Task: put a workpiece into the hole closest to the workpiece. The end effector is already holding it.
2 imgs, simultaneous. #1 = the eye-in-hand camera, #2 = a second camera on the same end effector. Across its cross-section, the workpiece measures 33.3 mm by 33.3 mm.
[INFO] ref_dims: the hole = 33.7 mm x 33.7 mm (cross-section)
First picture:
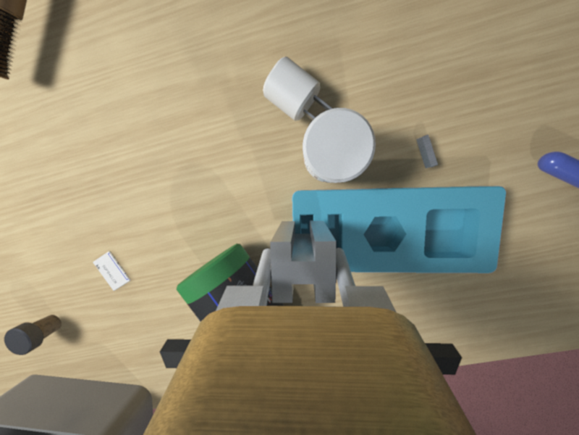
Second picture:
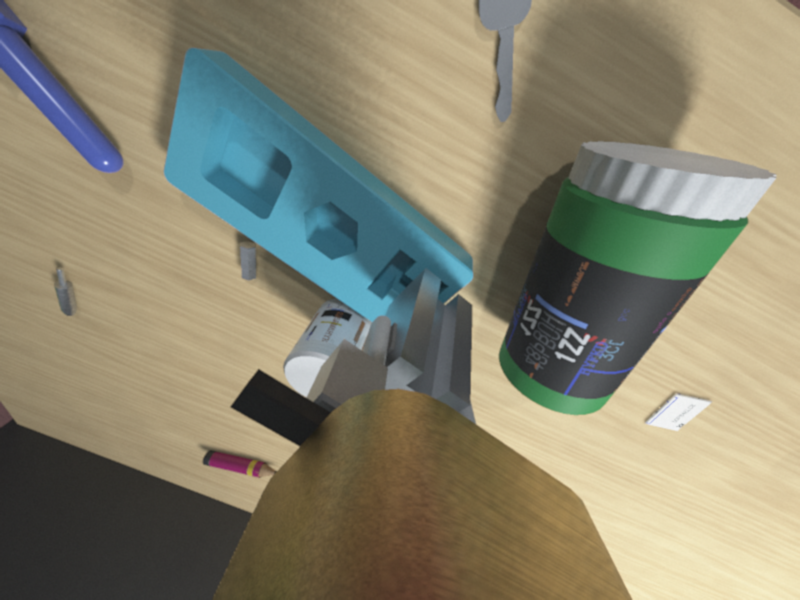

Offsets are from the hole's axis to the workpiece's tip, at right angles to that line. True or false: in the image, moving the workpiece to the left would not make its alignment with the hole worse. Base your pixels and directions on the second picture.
True
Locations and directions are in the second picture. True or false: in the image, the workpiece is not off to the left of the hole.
True
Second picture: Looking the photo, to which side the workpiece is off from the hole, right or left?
Right
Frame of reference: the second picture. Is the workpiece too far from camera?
Yes
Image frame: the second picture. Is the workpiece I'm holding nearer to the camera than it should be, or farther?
It's farther than it should be.
